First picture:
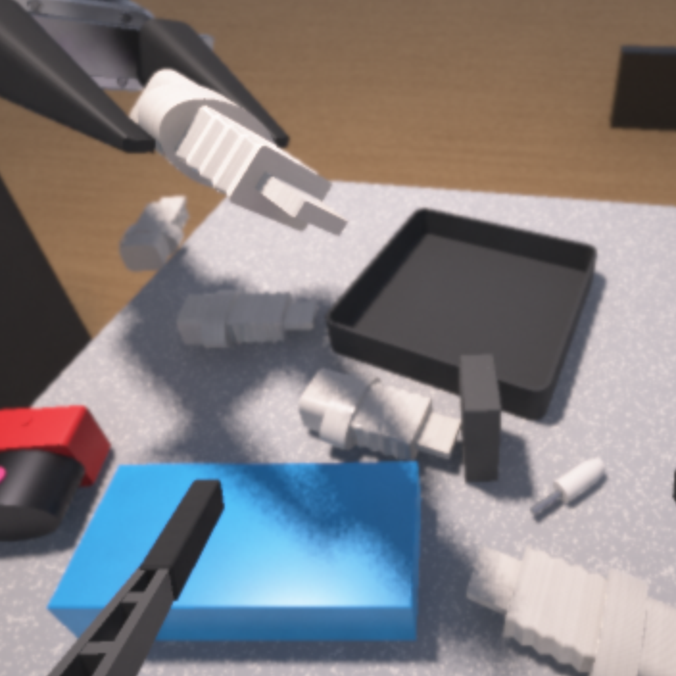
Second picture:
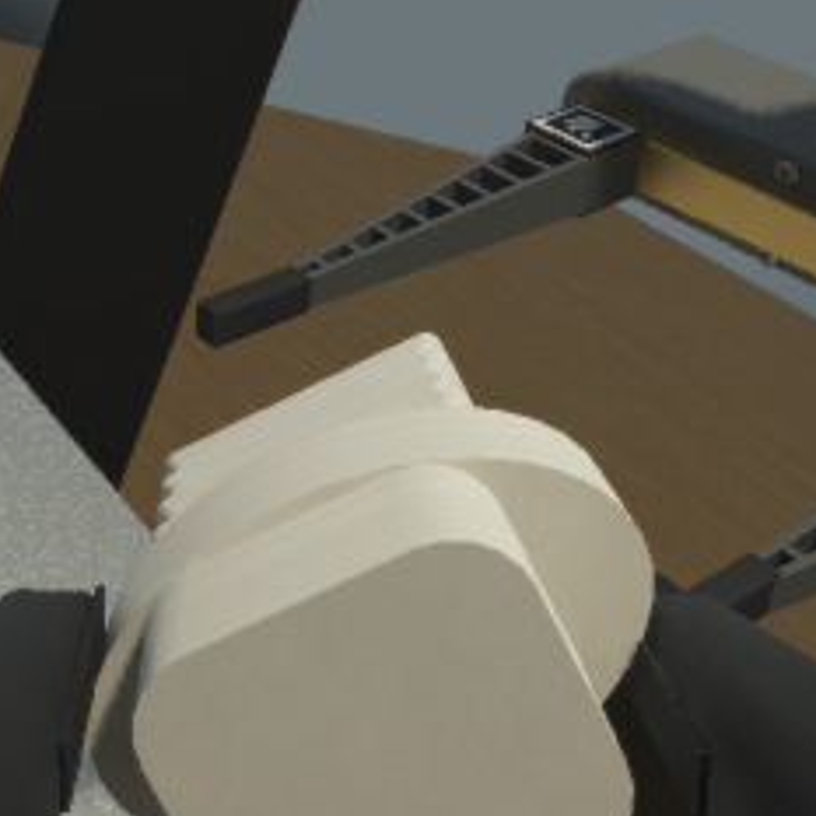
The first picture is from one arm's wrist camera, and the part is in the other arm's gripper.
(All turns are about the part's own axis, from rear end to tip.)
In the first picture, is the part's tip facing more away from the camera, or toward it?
toward
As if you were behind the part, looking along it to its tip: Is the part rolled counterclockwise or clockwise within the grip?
counterclockwise
